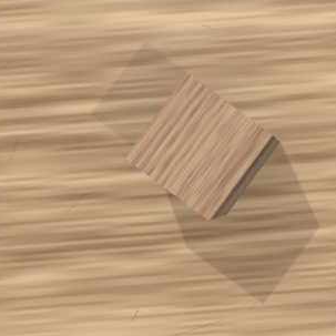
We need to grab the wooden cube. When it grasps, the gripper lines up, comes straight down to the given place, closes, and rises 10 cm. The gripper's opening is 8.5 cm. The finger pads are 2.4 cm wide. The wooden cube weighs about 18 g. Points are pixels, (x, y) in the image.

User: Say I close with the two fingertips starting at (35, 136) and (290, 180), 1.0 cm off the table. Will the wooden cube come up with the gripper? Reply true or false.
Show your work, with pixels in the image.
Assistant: Way in: clear.
The fingers overlap it by 2.1 cm from their tips.
Width at the pads: 3.5 cm
Once gripped, the pads press on it about 5° from head-on.
Weight: about 18 g
Center of mass: (208, 149), 0.6 cm horizontally from the middle of where it's gripped
The pads can hold that.
Answer: true
